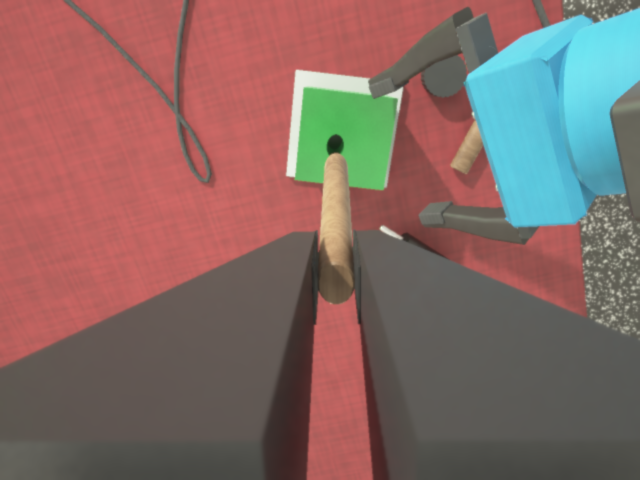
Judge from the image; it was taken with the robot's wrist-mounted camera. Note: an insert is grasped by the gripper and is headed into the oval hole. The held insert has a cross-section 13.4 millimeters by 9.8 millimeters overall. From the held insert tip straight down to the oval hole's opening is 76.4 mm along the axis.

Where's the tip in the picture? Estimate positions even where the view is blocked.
(336, 168)
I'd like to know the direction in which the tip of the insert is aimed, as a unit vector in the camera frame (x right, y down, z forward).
[0.03, -0.49, 0.87]
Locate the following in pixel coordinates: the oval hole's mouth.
(335, 146)
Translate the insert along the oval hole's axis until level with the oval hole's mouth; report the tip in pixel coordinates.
(335, 145)
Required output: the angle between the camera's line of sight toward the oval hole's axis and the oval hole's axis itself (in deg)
7
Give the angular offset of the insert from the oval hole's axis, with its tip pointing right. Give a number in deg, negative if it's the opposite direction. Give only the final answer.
0
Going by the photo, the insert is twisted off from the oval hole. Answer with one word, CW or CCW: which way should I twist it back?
CW
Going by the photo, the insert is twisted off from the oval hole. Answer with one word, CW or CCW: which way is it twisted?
CCW
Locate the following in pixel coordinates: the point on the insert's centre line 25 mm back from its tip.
(336, 191)
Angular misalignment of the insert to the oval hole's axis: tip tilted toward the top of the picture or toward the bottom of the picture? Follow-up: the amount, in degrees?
10° up
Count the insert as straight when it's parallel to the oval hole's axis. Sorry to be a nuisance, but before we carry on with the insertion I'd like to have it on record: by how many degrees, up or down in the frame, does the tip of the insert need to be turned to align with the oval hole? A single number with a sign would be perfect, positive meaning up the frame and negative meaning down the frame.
-10°
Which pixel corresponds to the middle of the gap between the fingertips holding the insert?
(335, 254)
